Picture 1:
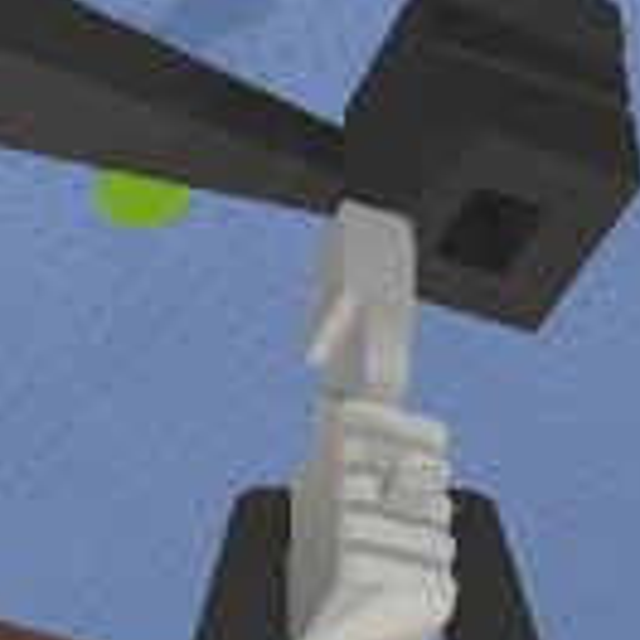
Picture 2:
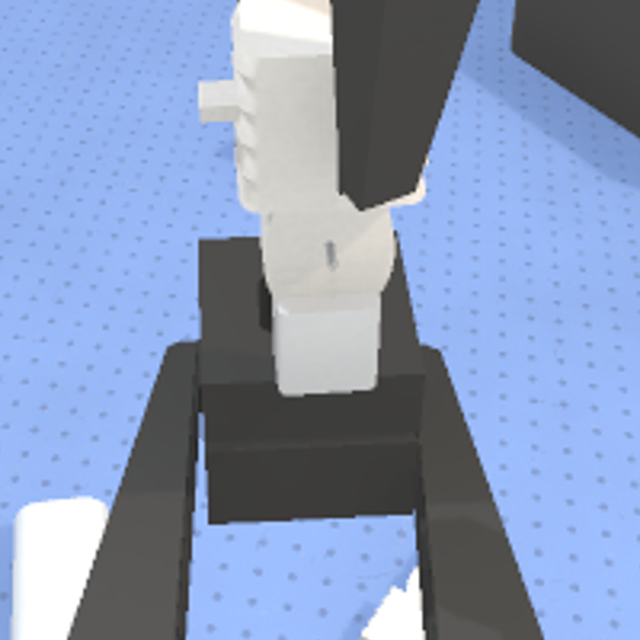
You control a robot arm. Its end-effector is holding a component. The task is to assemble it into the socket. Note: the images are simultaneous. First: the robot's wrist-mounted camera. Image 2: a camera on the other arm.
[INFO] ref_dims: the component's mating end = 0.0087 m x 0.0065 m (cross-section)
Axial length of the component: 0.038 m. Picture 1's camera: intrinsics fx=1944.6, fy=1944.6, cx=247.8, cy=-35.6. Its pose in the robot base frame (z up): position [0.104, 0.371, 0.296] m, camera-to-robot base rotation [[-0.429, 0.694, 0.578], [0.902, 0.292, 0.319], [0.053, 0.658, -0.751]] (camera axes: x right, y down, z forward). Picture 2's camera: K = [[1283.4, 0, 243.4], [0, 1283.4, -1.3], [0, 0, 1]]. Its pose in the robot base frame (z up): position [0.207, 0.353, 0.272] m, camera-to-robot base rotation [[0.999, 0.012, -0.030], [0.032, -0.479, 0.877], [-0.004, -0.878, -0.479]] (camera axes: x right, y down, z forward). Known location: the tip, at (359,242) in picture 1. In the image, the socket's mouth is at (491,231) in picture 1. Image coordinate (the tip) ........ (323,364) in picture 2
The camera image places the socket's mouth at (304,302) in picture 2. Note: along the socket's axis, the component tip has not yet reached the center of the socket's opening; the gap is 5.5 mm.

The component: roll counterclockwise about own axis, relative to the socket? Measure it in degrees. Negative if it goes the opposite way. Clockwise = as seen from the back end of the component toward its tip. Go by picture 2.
1

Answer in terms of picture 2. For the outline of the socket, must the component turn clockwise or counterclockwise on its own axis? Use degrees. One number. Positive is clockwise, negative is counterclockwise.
1

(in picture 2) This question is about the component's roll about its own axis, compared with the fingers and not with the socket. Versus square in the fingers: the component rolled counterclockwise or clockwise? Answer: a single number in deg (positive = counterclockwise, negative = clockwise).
-22

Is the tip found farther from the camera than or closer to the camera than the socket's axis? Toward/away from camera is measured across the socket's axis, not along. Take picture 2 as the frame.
closer

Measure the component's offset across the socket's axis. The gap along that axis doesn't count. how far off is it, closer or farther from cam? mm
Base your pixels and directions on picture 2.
closer, 12 mm

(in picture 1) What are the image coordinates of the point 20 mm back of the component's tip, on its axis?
(362,431)

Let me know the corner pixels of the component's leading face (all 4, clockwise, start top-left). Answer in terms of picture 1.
(343,200), (412,219), (374,282), (307,264)

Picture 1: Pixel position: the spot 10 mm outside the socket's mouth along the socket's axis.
(498,317)

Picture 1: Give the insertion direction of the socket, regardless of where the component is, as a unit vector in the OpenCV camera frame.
[0.04, -0.62, 0.79]

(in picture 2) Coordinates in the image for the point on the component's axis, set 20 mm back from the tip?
(327,202)

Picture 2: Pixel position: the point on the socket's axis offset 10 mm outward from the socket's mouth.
(305,230)

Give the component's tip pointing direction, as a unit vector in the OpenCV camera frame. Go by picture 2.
[0.02, 0.82, 0.57]

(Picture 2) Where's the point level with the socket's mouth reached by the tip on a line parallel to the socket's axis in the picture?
(322,403)

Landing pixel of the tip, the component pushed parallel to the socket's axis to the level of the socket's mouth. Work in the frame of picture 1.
(358,196)

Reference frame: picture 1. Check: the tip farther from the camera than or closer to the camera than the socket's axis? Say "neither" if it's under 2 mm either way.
closer

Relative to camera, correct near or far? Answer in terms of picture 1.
Far
